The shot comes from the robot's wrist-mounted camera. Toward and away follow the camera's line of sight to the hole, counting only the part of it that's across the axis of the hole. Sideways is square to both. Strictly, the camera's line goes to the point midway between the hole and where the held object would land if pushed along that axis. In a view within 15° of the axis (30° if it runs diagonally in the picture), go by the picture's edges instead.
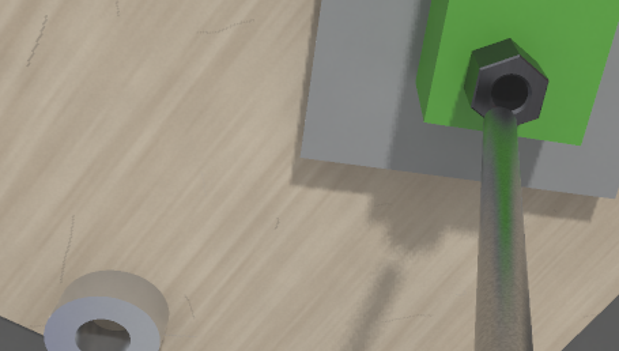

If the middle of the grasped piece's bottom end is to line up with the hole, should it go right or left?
Right
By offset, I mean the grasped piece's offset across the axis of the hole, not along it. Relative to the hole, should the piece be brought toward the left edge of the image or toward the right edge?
It should be brought toward the right edge.
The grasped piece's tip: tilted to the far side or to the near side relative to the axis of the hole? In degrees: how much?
7° to the far side
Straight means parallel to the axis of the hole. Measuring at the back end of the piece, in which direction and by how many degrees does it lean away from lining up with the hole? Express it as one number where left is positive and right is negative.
+7°
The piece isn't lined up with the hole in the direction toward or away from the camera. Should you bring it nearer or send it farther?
Nearer
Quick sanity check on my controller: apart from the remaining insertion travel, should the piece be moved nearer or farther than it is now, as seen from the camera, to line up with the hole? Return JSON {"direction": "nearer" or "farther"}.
{"direction": "nearer"}
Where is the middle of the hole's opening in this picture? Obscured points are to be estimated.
(510, 94)
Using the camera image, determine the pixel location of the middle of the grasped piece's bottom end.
(499, 122)
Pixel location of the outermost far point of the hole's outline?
(517, 110)
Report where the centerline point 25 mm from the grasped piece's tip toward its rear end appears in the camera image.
(500, 168)
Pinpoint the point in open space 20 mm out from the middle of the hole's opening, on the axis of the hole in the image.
(528, 130)
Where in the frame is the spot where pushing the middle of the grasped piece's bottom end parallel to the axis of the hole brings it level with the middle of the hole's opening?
(493, 107)
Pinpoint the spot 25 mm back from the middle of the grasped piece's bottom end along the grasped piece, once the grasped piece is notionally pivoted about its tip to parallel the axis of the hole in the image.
(522, 175)
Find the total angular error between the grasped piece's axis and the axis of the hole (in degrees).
10
